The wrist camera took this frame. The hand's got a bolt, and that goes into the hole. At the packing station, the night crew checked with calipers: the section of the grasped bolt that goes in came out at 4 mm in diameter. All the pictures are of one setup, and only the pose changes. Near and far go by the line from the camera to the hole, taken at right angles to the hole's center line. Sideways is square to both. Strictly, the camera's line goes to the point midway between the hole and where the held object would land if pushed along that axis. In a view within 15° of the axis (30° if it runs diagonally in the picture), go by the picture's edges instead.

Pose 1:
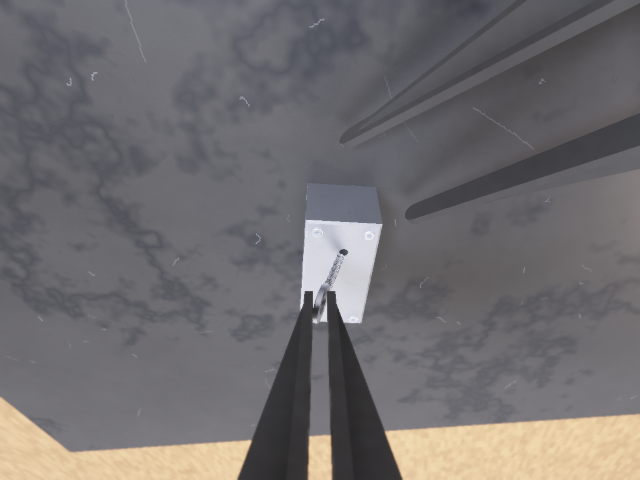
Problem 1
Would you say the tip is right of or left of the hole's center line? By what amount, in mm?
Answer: left, 2 mm

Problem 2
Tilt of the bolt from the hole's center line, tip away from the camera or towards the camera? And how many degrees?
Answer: away, 2 degrees

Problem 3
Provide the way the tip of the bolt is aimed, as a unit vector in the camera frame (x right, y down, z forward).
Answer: [0.31, -0.62, 0.72]

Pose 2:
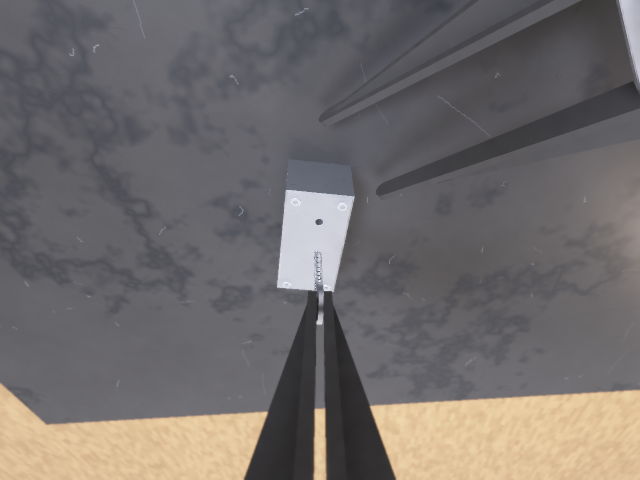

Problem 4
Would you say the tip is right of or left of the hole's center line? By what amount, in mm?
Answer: left, 1 mm

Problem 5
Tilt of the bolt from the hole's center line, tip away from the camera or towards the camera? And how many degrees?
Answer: towards, 2 degrees

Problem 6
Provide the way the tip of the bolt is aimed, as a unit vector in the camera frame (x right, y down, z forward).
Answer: [-0.03, -0.67, 0.74]

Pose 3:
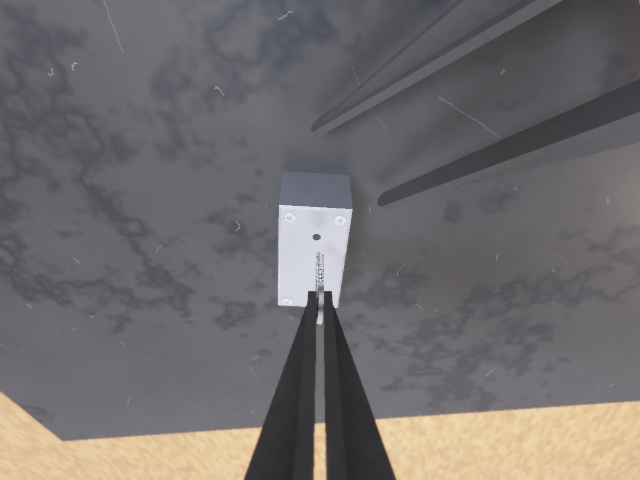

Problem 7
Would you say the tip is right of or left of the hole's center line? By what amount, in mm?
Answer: right, 2 mm

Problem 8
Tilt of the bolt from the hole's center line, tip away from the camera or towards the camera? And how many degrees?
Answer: 0 degrees

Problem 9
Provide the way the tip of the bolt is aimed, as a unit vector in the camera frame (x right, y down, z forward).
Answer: [0.00, -0.65, 0.76]

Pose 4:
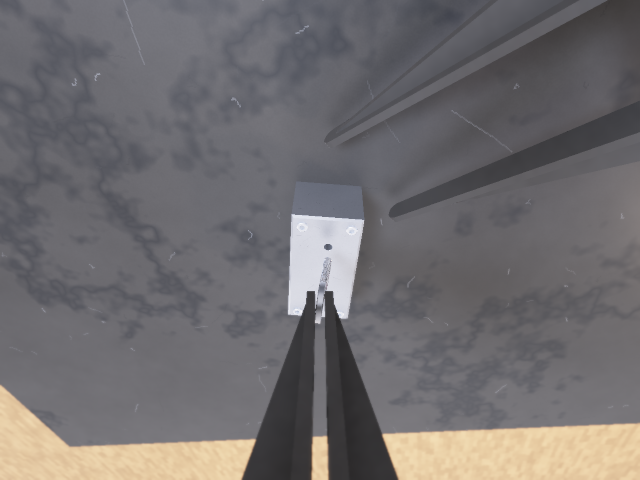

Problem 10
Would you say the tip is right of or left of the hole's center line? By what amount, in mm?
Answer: 0 mm

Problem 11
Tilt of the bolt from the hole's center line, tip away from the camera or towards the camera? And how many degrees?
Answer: away, 5 degrees

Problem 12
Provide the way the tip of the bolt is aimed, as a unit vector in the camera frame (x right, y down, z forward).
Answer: [0.12, -0.55, 0.83]

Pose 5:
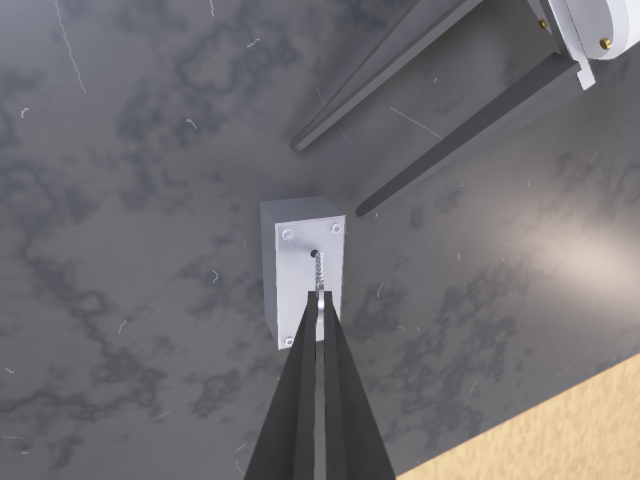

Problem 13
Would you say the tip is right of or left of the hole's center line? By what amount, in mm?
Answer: right, 2 mm

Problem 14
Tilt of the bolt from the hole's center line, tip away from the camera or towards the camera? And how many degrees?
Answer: towards, 2 degrees

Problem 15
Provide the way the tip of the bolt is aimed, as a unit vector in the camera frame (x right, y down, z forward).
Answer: [0.00, -0.65, 0.76]

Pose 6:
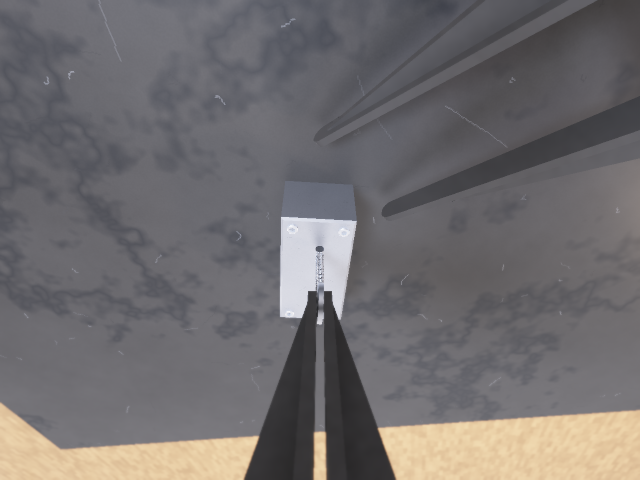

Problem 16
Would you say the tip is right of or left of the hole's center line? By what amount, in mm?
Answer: 0 mm

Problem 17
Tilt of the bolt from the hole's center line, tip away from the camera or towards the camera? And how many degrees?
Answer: 0 degrees

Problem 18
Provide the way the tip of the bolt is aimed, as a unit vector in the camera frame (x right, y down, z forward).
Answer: [0.00, -0.65, 0.76]

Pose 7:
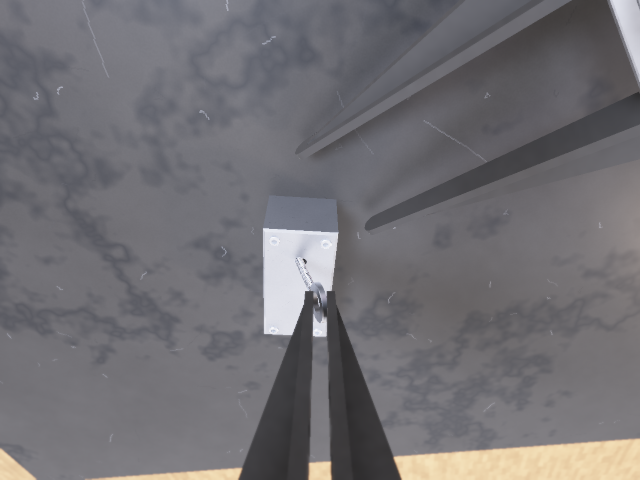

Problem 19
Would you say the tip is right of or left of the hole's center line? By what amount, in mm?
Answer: left, 2 mm

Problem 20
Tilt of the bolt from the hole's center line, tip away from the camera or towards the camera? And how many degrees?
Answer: away, 2 degrees

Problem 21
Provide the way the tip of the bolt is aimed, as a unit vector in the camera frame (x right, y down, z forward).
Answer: [-0.32, -0.55, 0.77]

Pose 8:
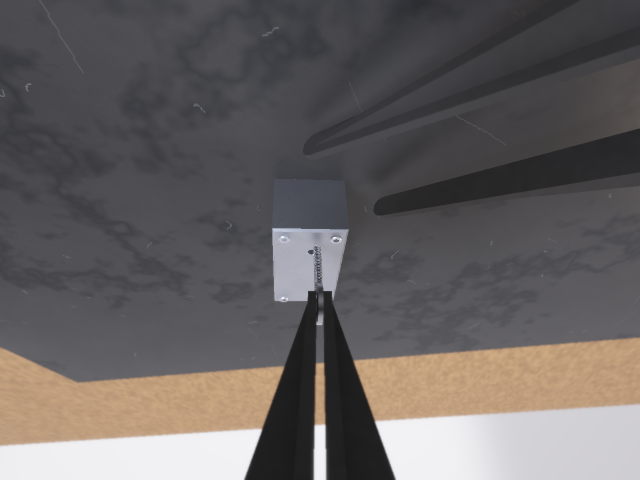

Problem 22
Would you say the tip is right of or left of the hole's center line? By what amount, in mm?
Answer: right, 3 mm

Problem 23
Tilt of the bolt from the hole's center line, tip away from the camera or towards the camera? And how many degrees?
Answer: away, 4 degrees

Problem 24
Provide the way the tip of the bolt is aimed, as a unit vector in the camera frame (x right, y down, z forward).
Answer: [-0.03, -0.78, 0.63]
